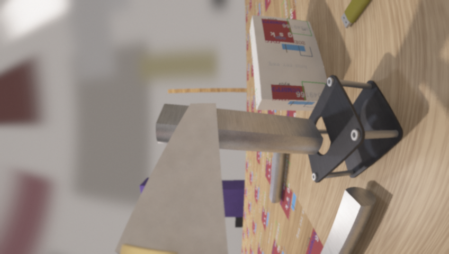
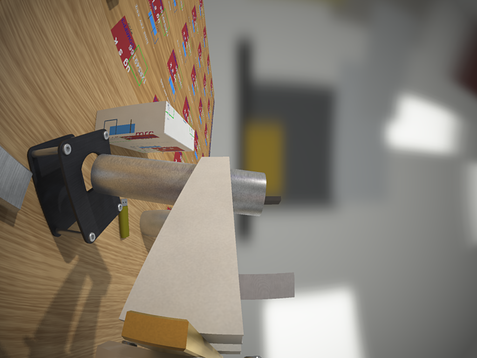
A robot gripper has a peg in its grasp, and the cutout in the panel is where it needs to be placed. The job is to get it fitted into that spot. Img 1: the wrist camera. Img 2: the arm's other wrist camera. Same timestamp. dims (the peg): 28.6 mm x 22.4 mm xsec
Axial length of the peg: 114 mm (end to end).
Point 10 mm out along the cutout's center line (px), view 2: (105, 173)
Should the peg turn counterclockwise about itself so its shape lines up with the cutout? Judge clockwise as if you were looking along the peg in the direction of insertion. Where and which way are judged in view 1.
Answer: No
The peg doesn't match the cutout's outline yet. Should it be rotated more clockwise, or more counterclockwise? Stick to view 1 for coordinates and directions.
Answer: It should be rotated more clockwise.
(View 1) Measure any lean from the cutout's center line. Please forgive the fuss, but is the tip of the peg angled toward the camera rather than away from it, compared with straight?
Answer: No
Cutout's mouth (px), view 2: (95, 173)
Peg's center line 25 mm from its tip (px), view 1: (285, 133)
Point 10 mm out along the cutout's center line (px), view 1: (309, 135)
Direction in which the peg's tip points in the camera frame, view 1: [0.99, 0.09, 0.11]
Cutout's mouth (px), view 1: (320, 135)
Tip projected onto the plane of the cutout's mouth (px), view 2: (94, 173)
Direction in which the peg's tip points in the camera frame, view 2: [-0.99, -0.12, -0.06]
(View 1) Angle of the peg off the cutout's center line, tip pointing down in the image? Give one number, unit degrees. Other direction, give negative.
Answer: 5
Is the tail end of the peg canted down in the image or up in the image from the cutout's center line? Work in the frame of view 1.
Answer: Up
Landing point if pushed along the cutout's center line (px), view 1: (320, 136)
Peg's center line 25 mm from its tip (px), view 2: (130, 177)
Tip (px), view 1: (313, 136)
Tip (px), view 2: (101, 173)
